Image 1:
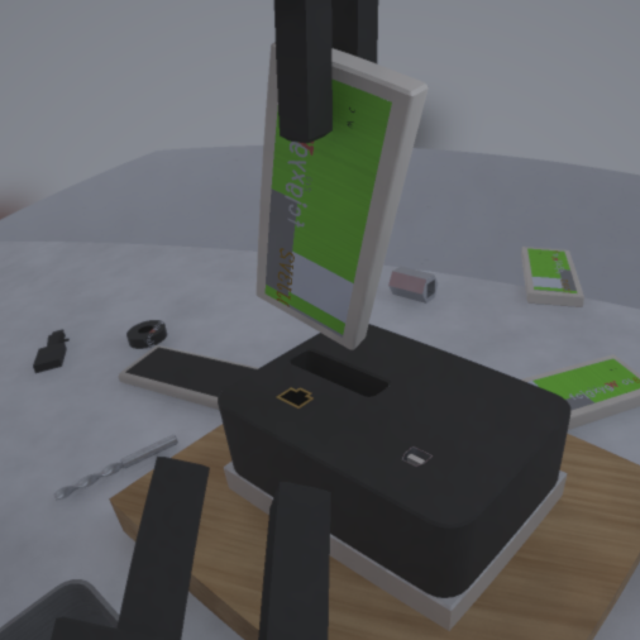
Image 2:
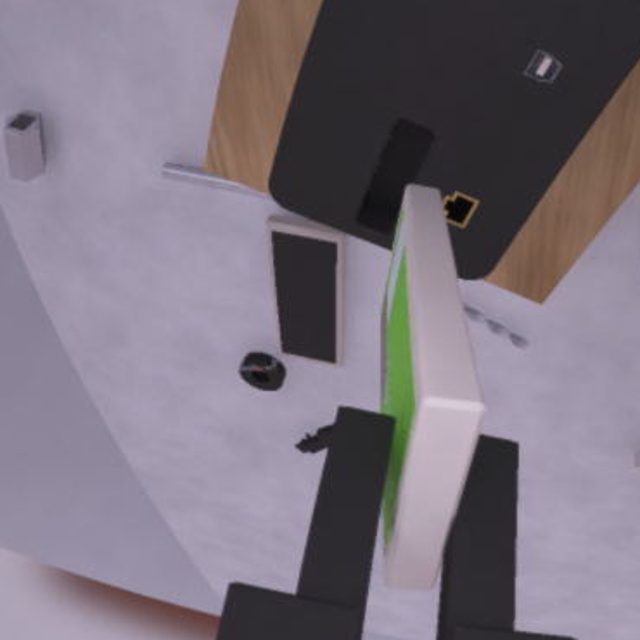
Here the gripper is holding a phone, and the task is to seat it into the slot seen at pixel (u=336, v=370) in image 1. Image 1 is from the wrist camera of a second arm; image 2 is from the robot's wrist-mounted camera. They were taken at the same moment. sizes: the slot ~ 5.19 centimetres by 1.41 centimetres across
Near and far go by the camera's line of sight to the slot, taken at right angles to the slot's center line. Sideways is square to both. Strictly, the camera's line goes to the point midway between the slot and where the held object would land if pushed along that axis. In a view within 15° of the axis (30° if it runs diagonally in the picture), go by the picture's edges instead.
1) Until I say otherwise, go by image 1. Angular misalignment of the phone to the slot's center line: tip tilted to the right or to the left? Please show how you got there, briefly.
Tip at [309, 316]
50 mm back along its center line: [322, 219]
If it were straight, that would be at [296, 198]
The difference has a component of 24.4 px to the right
At about 2.81 px/mm, that's 24.4 / 2.81 = 8.7 mm
Its rear end leans asin(8.7 / 50) = 10° that way, so its tip points to the left
Final answer: left
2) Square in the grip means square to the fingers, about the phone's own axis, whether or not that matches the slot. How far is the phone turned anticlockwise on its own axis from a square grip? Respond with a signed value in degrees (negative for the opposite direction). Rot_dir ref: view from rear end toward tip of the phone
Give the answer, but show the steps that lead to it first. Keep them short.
Across its tip, its midline runs from [264, 290] to [357, 343]
Square in the fingers, that would run from [264, 290] to [356, 344]
So it's rolled about 1° anticlockwise
Final answer: +1
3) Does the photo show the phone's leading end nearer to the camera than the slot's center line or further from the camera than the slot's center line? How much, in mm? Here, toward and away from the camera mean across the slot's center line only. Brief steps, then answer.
Image 1: tip at [309, 316], slot at [336, 370]
Image 2: tip at [407, 256], slot at [392, 181]
Let g be the gap along the axis, d the offset away from image 1's camera, and s the offset to the right in image 1
s ≈ -9.2 mm
In image 1 it looks 23.3 mm out along the axis: 0.85 g + 0.53 d + 0.01 s = 23.3
In image 2 it looks 13.9 mm across the axis (right is positive): -0.69 d - 0.72 s = 13.9
Solving: g = 34.1 mm, d = -10.5 mm
Final answer: nearer, 10.5 mm
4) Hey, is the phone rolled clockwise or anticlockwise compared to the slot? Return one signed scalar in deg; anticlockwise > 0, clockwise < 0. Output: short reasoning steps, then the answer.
Across its tip, its midline runs from [264, 290] to [357, 343]
Matched to the slot, that would run from [270, 285] to [351, 349]
So it's rolled about 10° anticlockwise
Final answer: +10
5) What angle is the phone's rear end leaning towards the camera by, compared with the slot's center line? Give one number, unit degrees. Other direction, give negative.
+21
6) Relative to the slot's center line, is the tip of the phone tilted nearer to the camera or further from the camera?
further
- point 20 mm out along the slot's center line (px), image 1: [333, 331]
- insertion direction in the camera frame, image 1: [0.06, 0.77, 0.64]
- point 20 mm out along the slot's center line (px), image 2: [377, 216]
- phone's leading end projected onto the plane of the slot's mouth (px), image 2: [429, 193]
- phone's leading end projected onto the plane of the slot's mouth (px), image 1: [317, 385]
